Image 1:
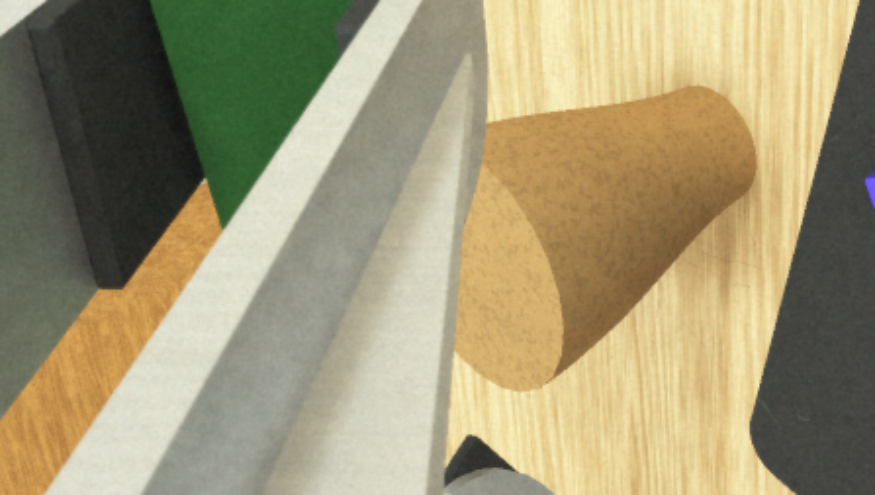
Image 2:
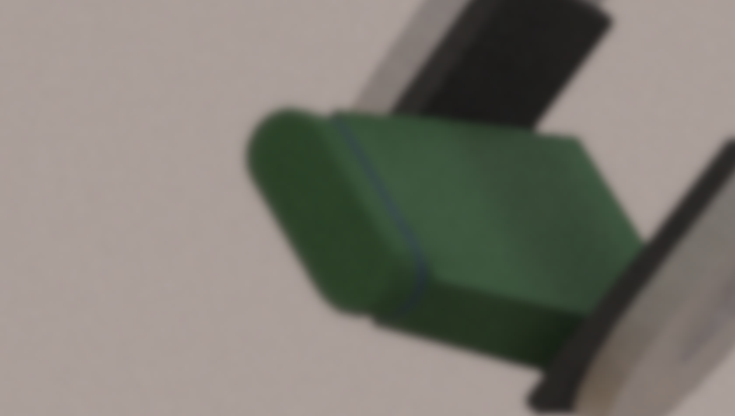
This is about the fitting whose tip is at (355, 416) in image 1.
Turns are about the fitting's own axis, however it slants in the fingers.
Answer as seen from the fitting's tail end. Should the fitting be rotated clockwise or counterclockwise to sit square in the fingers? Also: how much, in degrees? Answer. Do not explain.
Clockwise, 18 deg

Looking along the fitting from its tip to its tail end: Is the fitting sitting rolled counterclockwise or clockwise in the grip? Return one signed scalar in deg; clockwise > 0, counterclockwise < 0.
+18

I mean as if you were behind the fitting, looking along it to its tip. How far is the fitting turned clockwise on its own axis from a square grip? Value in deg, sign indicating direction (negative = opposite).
-18
